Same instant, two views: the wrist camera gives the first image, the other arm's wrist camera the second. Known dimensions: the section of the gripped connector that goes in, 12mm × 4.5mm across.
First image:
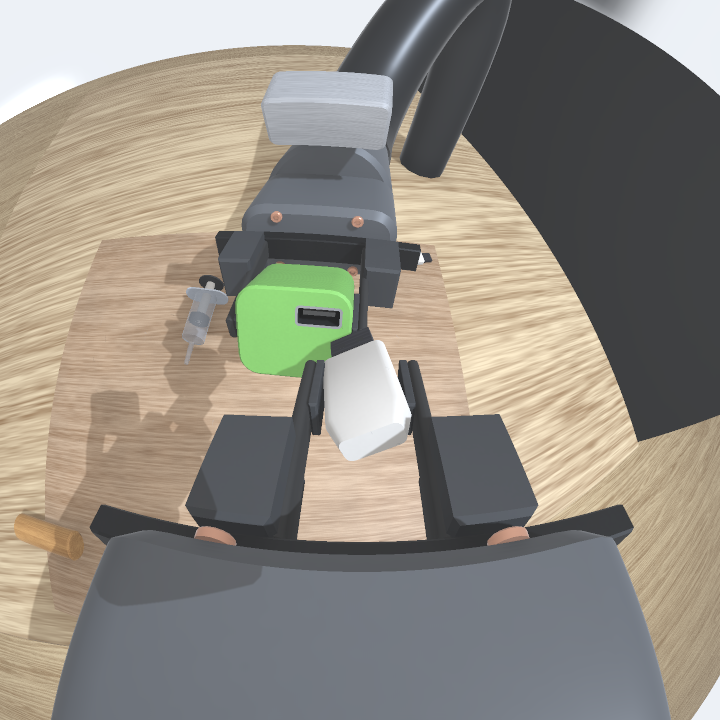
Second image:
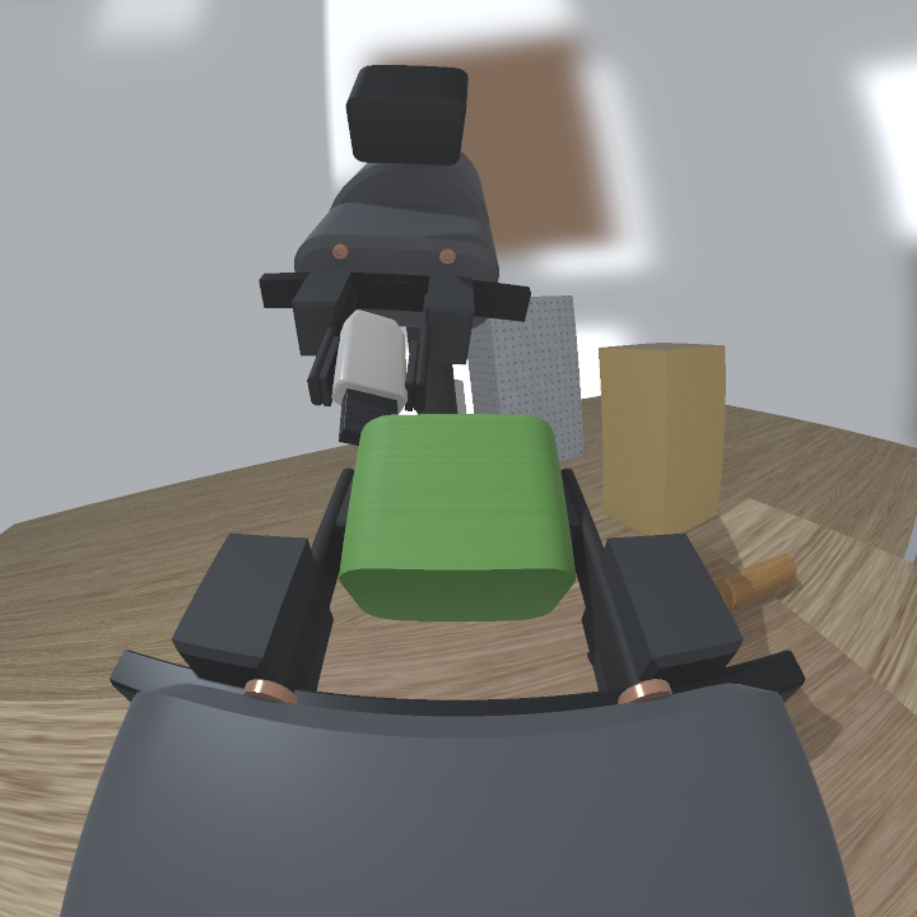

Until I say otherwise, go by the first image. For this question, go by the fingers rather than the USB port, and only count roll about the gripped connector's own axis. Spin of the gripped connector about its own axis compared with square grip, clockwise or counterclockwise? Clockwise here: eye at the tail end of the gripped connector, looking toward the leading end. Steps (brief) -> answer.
Across its leading end, its midline runs from (332, 348) to (370, 332)
Square in the fingers, that would run from (331, 341) to (372, 339)
So it's rolled about 21° counterclockwise
Answer: counterclockwise
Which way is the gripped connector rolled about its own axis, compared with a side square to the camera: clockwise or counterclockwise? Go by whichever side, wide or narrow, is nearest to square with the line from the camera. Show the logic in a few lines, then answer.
Across its leading end, its midline runs from (332, 348) to (370, 332)
Square to the camera, that would run from (331, 344) to (371, 336)
So it's rolled about 12° counterclockwise
Answer: counterclockwise
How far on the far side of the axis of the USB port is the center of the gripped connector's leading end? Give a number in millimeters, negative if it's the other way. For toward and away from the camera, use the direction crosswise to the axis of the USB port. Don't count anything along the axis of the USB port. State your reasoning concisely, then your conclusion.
The first image: leading end at (351, 340), USB port at (318, 317)
The second image: leading end at (368, 441), USB port at (415, 441)
Let g be the gap along the axis, d the offset away from the first image's camera, and s the offset to the right in the first image
s ≈ 10.7 mm
In the first image it looks 3.7 mm out along the axis: 0.4 g + 0.91 d - 0.13 s = 3.7
In the second image it looks -0.9 mm out along the axis: 0.79 g - 0.6 d - 0.13 s = -0.9
Solving: g = 3.7 mm, d = 4.0 mm
Answer: 4.0
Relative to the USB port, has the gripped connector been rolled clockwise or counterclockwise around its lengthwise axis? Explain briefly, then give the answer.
Across its leading end, its midline runs from (332, 348) to (370, 332)
Matched to the USB port, that would run from (331, 339) to (372, 341)
So it's rolled about 27° counterclockwise
Answer: counterclockwise
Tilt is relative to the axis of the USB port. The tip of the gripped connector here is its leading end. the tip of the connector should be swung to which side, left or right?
right
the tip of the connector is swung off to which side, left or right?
left
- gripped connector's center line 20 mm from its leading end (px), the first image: (359, 378)
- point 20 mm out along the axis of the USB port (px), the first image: (309, 349)
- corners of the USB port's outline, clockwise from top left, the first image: (297, 307), (340, 311), (339, 326), (297, 323)
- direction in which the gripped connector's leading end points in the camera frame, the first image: [-0.11, -0.49, 0.86]
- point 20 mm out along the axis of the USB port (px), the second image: (421, 370)
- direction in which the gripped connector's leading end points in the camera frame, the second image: [0.11, 0.80, -0.58]
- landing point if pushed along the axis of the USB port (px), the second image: (366, 456)
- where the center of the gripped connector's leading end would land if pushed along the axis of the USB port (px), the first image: (352, 335)
